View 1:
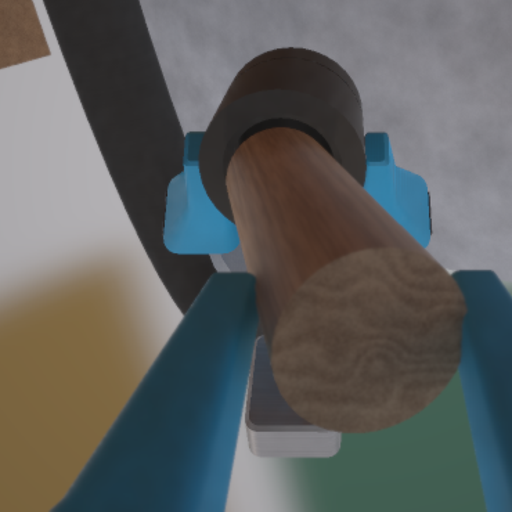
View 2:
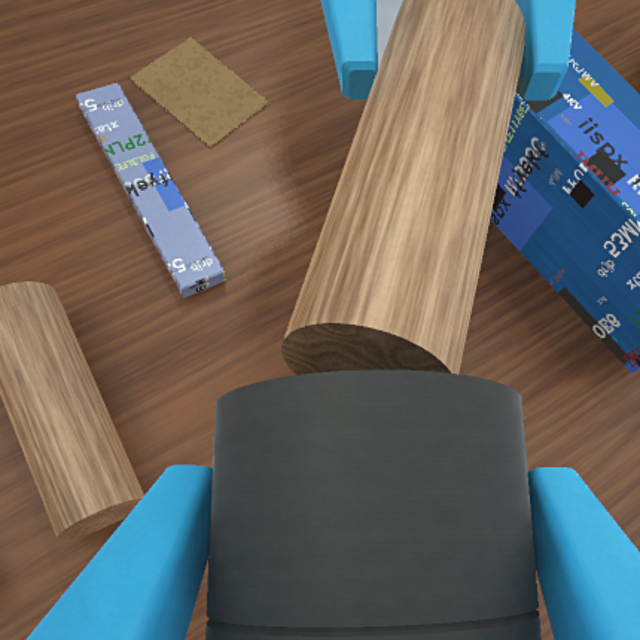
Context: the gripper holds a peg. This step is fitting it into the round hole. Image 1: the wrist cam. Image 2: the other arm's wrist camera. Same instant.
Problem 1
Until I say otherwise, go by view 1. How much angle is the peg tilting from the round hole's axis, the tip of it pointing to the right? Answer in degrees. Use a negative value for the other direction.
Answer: -12
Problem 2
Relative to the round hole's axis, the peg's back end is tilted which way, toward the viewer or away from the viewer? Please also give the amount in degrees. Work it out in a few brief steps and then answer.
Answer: Tip at [279, 179]
50 mm back along its center line: [324, 257]
If it were straight, that would be at [251, 311]
The difference has a component of 57.0 px toward the viewer
At about 4.65 px/mm, that's 57.0 / 4.65 = 12.3 mm
Its back end leans asin(12.3 / 50) = 14° that way, so its tip points away from the viewer
Answer: toward, 14°
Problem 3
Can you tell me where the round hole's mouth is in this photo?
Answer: [282, 169]
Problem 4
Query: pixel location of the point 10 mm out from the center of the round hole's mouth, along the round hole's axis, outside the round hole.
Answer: [278, 187]
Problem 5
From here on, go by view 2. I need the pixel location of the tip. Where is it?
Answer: [367, 372]
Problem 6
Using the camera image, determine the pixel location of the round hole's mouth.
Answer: [369, 409]
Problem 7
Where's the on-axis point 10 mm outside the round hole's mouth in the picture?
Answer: [368, 344]
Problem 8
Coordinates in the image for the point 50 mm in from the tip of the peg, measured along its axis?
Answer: [432, 135]
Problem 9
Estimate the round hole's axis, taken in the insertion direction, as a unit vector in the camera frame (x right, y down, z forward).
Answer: [0.03, 0.97, -0.26]
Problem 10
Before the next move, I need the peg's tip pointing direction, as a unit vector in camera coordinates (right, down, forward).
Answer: [-0.23, 0.87, -0.44]
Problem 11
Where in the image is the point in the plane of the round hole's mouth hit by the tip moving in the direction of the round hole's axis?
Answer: [368, 409]
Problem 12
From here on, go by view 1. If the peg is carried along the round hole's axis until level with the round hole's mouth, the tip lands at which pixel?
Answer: [281, 169]
